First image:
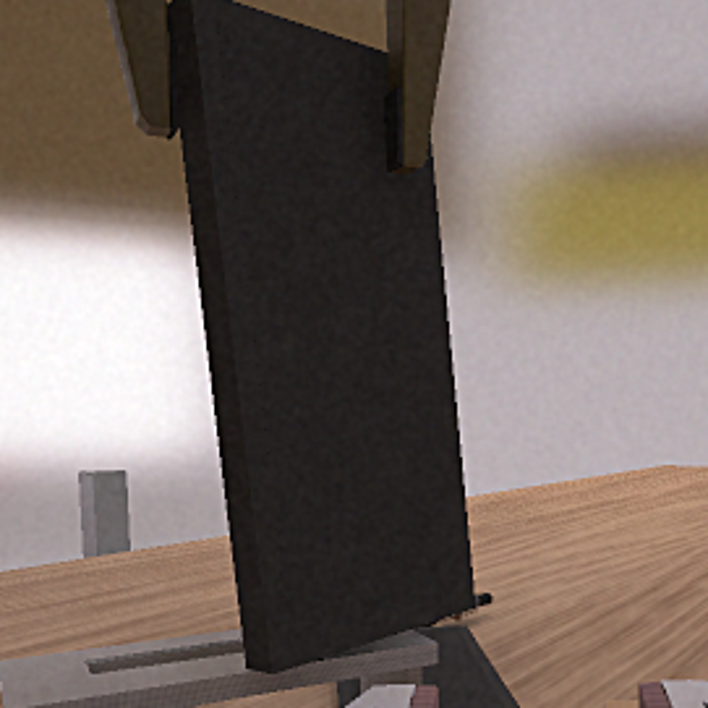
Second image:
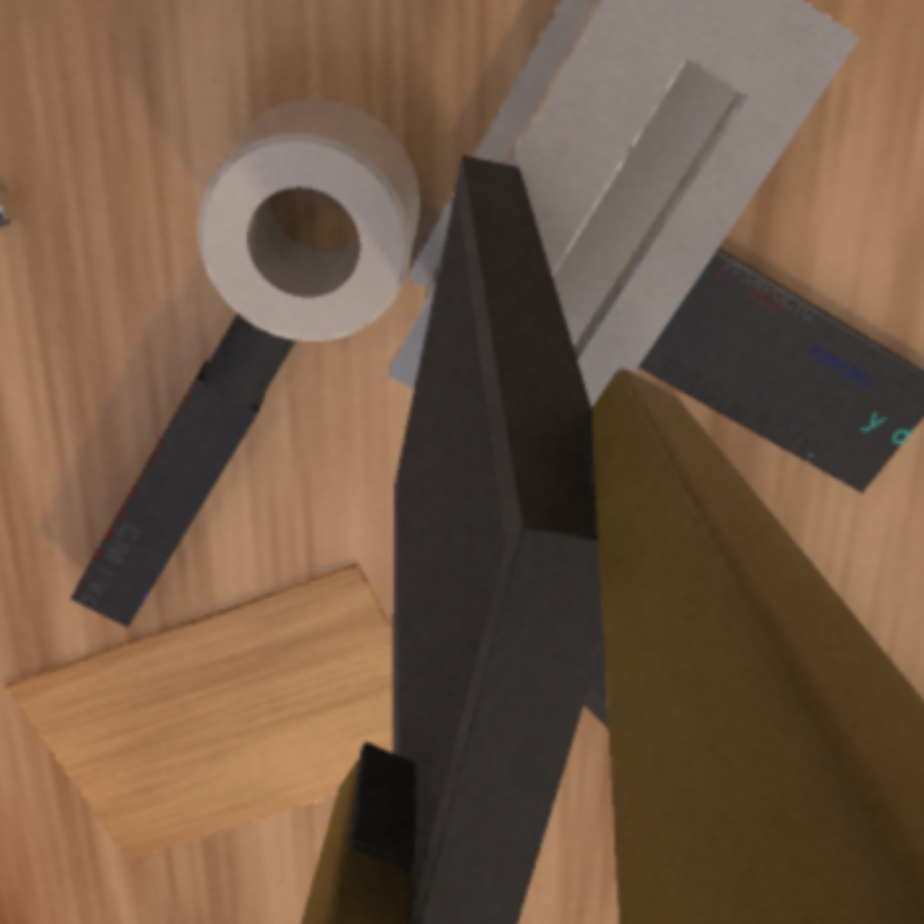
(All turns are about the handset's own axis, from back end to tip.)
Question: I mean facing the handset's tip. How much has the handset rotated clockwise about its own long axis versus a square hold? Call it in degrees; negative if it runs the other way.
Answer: 17.0

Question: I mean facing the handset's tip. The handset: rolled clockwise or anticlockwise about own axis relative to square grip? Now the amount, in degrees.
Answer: clockwise, 17.0°

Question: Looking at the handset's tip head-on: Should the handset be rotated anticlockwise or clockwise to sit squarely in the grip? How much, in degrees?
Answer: anticlockwise, 17.0°
